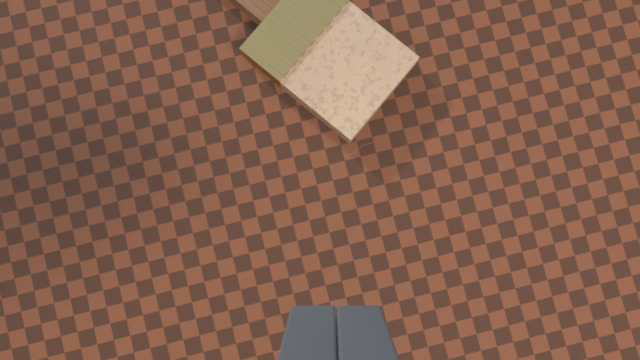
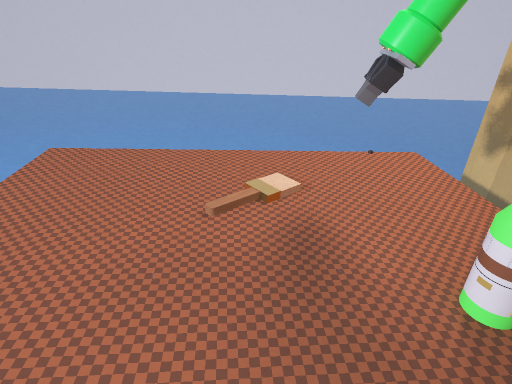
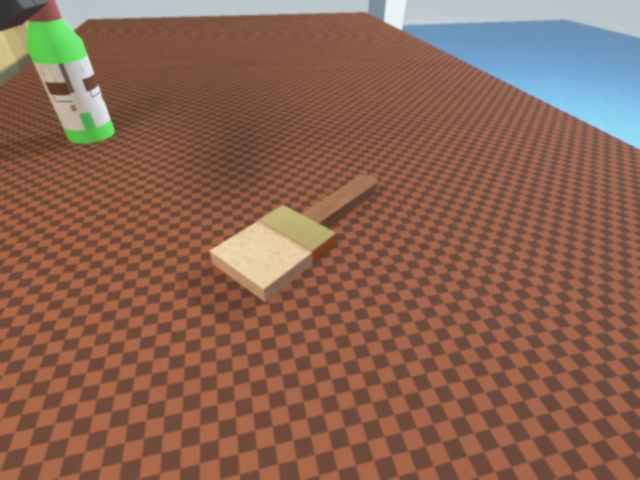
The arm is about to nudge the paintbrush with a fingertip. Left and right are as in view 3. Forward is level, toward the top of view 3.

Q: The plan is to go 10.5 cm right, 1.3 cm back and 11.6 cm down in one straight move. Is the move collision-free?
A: Yes.
